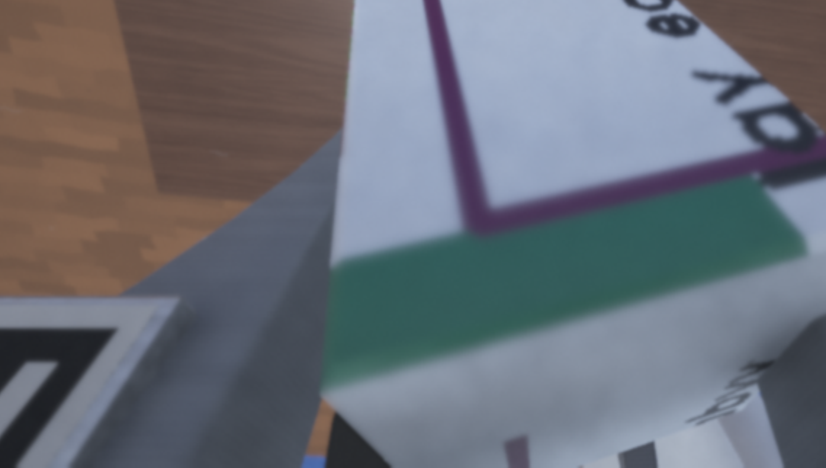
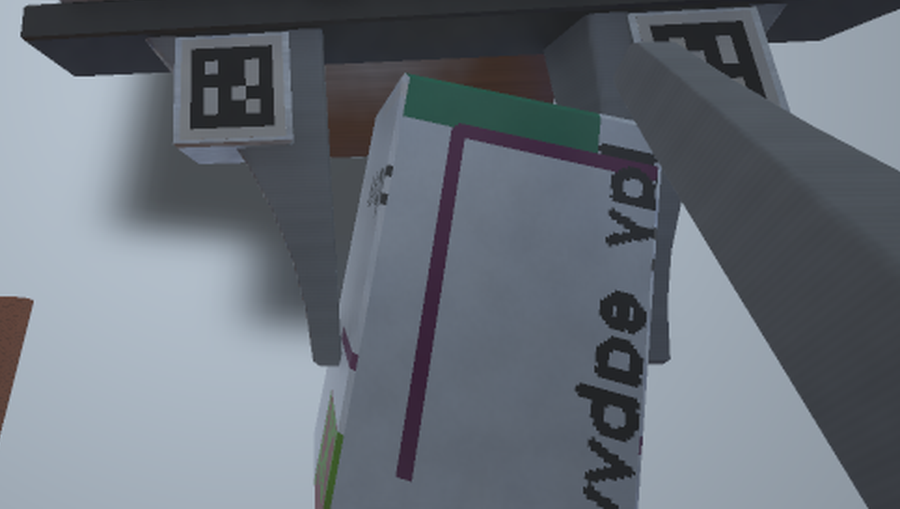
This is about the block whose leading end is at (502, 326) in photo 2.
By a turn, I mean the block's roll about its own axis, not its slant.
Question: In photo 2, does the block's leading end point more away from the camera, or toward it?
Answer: Toward
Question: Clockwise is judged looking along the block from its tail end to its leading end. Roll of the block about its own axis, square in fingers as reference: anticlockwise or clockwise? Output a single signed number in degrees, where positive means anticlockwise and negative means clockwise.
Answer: 15
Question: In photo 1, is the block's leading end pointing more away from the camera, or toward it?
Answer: Away
